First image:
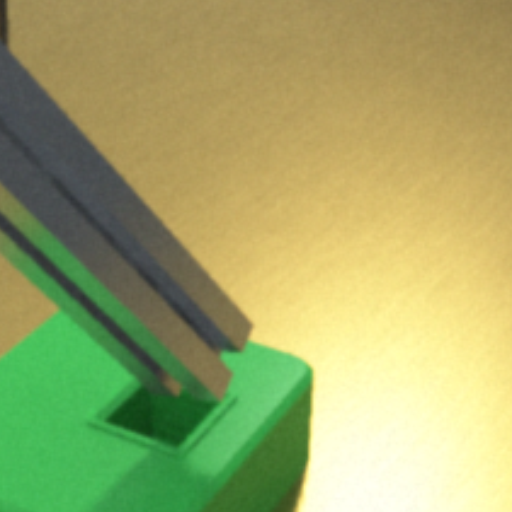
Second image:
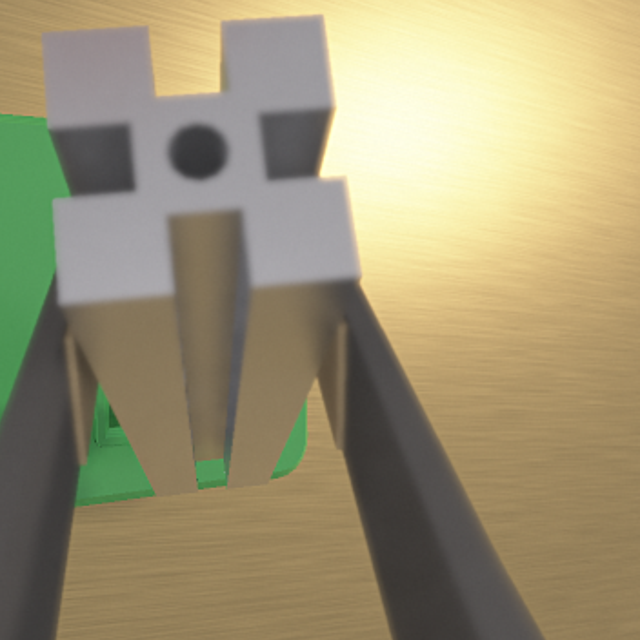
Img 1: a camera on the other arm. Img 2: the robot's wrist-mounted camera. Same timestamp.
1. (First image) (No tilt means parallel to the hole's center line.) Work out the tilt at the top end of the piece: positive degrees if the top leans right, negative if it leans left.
-30°
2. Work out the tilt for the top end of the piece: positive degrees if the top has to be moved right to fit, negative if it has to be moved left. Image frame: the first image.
+30°
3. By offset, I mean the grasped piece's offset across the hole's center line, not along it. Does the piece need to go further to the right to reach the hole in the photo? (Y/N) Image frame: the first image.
N
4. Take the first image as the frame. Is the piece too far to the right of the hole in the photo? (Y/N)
Y
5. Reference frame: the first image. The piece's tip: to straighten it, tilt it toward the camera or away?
Toward, by 16°.
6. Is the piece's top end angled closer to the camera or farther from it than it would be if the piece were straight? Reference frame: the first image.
It's angled closer to the camera.
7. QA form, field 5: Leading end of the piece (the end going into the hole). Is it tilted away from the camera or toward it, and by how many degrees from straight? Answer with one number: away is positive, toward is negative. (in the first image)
16°
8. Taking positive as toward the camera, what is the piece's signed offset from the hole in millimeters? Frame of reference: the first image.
+5 mm
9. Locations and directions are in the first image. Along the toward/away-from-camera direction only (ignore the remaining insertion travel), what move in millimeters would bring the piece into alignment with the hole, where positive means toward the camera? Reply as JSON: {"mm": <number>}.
{"mm": -5}
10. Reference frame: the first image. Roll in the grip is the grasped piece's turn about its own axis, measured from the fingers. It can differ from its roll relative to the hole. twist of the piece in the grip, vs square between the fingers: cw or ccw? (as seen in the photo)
ccw
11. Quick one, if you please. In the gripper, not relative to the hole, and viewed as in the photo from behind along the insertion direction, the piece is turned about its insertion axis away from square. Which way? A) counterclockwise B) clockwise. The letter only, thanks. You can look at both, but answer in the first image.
A
